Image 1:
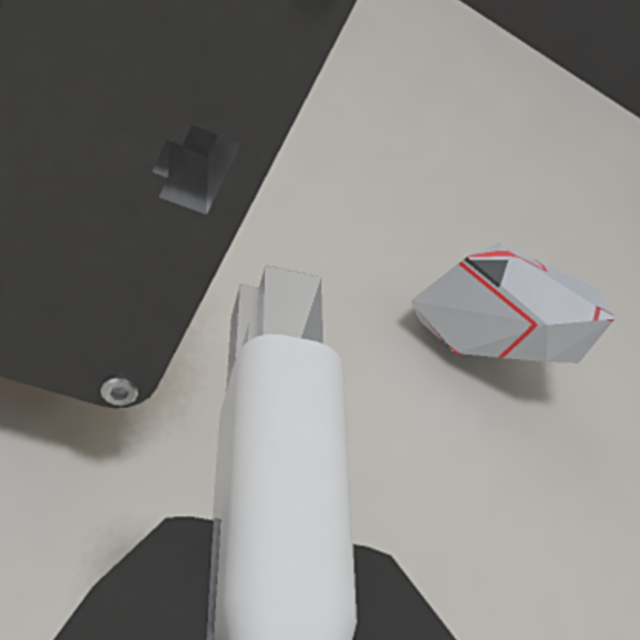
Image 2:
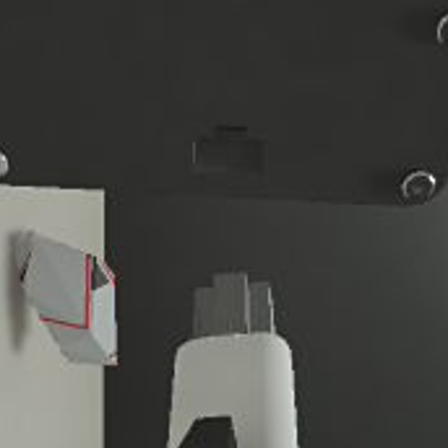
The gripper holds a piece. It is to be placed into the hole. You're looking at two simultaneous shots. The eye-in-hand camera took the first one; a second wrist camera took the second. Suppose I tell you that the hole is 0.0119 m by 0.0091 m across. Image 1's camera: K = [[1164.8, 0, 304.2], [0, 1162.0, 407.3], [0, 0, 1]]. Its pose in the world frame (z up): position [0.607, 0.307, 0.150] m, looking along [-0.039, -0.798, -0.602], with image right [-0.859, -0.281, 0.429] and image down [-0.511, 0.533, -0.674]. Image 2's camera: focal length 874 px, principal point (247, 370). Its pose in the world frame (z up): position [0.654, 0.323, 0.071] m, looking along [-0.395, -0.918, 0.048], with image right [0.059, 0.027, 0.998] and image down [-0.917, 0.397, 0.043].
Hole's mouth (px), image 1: (199, 170)
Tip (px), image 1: (281, 308)
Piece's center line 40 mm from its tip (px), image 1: (277, 570)
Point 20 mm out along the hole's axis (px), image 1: (196, 259)
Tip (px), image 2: (234, 300)
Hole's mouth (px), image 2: (229, 156)
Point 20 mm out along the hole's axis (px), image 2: (227, 223)
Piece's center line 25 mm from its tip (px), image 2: (234, 411)
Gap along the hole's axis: 26.3 mm
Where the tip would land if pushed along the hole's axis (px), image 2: (235, 206)
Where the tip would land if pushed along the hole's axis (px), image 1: (274, 187)
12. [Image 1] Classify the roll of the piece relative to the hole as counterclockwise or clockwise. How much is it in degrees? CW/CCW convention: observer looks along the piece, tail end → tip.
Counterclockwise, 11 deg
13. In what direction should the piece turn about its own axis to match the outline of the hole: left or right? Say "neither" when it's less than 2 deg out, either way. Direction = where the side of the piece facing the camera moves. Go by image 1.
Right
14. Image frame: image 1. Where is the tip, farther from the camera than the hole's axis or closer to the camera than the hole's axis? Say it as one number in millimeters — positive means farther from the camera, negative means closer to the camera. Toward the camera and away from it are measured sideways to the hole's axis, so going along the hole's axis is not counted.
2.6
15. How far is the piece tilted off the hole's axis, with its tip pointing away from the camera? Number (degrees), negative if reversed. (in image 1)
1
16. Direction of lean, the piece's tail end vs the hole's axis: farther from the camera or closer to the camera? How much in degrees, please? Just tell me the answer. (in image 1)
Closer, 1 deg
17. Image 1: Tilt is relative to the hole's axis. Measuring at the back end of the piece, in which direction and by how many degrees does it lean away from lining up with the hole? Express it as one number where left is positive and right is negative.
+2°
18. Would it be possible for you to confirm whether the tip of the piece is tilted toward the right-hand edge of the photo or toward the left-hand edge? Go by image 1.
It is tilted toward the right-hand edge.
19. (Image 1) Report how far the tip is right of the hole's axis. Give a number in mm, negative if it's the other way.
9.9
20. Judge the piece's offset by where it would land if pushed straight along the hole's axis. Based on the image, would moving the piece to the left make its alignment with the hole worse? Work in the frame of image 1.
No
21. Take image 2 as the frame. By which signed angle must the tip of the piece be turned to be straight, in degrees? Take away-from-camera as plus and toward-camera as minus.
-3°
